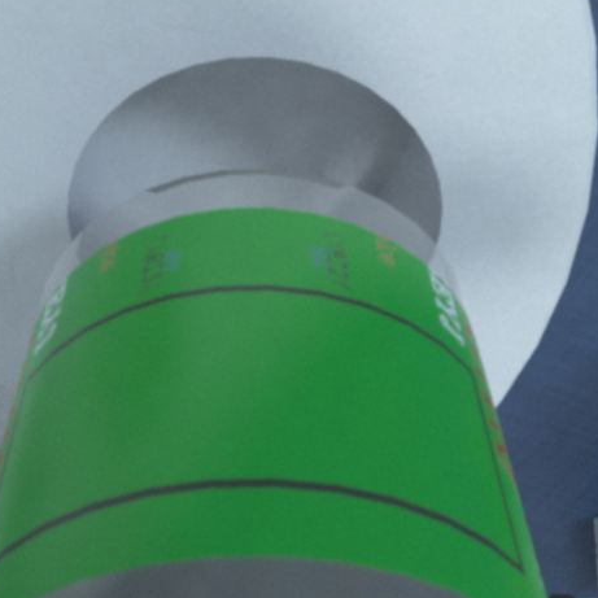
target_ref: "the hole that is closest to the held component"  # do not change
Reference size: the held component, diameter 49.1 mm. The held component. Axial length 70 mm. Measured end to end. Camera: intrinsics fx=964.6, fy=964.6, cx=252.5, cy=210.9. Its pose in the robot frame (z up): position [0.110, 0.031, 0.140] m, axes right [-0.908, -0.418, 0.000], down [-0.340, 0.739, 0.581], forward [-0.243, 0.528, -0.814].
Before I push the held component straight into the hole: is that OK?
Yes. It's lined up and straight, so slide it straight in.
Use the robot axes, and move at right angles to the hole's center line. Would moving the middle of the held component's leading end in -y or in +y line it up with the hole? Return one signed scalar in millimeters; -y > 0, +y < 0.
0.0
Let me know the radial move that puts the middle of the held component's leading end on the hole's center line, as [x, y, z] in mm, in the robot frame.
[-0.3, 0.0, 0.0]
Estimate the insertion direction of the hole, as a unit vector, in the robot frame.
[0.00, 0.00, -1.00]
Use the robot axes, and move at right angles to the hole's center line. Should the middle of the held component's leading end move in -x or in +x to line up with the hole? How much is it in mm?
0.3 mm -x
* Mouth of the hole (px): (254, 225)
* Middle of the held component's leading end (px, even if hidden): (252, 335)
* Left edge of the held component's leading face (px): (60, 336)
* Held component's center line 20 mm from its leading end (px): (252, 473)
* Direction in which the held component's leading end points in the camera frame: [0.00, -0.58, 0.81]
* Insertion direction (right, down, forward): [0.00, -0.58, 0.81]
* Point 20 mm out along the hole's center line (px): (255, 326)
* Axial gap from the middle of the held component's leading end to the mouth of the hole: 21.8 mm
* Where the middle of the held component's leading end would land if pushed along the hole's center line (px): (252, 224)
